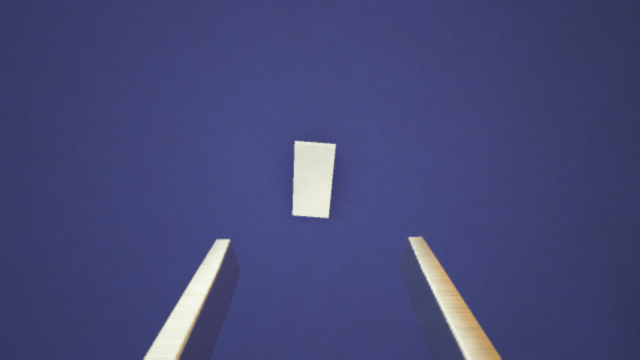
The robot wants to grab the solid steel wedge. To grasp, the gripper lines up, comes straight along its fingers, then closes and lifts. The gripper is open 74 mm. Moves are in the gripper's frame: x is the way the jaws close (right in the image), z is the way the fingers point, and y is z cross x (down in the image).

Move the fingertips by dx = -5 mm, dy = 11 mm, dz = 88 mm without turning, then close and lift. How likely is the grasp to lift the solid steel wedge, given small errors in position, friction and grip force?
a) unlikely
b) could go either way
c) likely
c

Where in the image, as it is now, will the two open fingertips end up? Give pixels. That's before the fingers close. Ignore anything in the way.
(264, 174) and (360, 173)

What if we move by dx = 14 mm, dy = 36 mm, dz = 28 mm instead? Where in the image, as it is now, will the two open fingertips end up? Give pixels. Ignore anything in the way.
(283, 258) and (402, 257)

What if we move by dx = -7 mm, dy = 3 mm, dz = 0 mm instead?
(222, 262) and (386, 259)
